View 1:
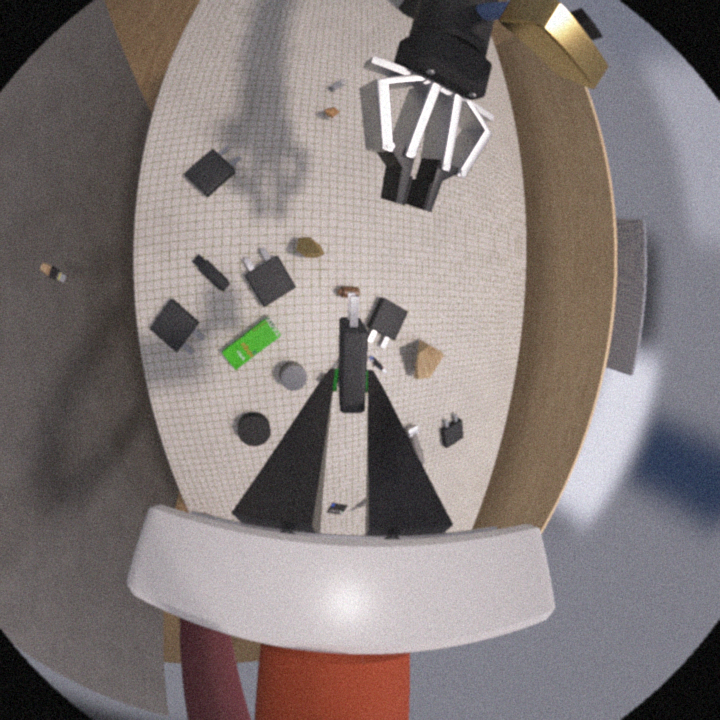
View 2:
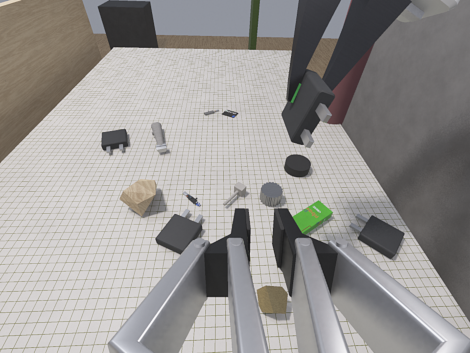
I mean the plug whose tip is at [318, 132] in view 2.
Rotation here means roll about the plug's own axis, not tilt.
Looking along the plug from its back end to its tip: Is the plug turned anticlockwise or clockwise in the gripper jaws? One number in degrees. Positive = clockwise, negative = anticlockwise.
5.7
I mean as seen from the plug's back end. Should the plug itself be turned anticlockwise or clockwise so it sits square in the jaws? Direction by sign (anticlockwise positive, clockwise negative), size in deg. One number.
5.7
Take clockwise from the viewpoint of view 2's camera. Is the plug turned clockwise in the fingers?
No
